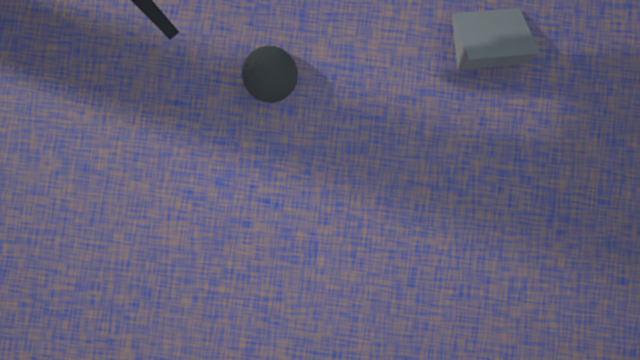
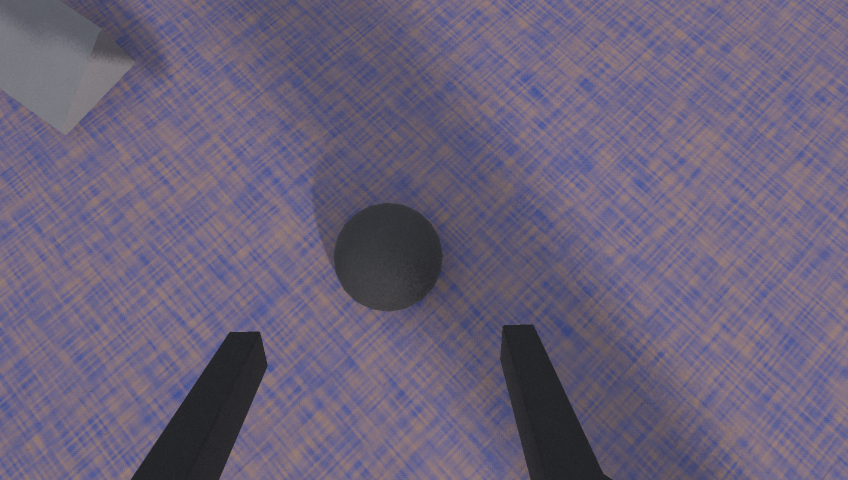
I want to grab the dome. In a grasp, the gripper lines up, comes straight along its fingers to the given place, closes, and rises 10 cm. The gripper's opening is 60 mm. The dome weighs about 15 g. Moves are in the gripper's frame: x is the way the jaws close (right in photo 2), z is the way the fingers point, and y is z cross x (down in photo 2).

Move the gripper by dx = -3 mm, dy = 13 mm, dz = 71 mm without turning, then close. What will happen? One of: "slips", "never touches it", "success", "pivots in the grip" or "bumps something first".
success

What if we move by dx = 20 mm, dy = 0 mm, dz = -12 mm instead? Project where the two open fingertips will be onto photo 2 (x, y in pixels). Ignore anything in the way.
[335, 381] and [596, 374]

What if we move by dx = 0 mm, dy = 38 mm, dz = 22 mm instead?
[304, 396] and [483, 391]

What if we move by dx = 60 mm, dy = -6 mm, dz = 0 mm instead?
[503, 325] and [743, 318]

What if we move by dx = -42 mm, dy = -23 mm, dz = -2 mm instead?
[55, 279] and [323, 273]
